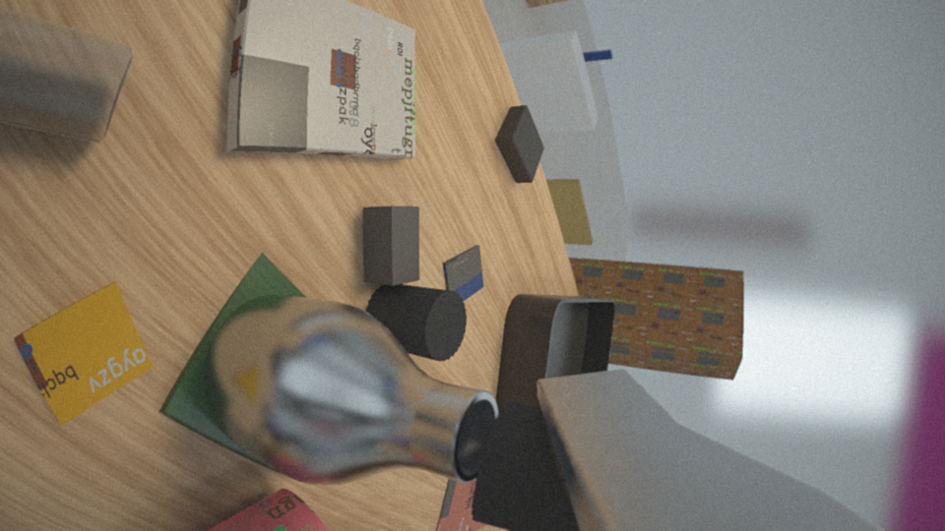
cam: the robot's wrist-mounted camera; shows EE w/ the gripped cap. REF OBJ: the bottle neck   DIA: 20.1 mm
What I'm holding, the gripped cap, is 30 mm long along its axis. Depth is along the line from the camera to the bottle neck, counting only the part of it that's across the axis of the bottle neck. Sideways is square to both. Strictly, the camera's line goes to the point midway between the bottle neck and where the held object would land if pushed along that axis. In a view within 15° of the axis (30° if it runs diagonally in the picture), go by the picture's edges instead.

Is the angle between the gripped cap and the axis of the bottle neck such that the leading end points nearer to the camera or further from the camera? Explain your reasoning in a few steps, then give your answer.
If it were straight, the gripped cap would be seen about 68° from end-on
It's seen about 81° from end-on
Its tail end leans 81 - 68 = 13° further from the camera, so its leading end points nearer to the camera
Final answer: Nearer
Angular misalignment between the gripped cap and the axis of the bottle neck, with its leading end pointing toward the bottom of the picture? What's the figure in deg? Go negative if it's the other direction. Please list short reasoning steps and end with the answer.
Leading end at (493, 461)
10 mm back along its center line: (541, 472)
If it were straight, that would be at (540, 471)
The difference has a component of 1.0 px toward the bottom of the picture
At about 4.95 px/mm, that's 1.0 / 4.95 = 0.2 mm
Its tail end leans asin(0.2 / 10) = 1° that way, so its leading end points toward the top of the picture
Final answer: -1
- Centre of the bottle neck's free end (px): (478, 437)
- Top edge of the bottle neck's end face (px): (489, 393)
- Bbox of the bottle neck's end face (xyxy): [453, 392, 498, 481]
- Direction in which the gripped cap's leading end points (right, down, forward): [-0.94, -0.14, 0.31]
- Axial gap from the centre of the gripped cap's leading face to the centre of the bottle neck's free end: 4.0 mm
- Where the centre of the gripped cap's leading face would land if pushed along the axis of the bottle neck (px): (476, 456)
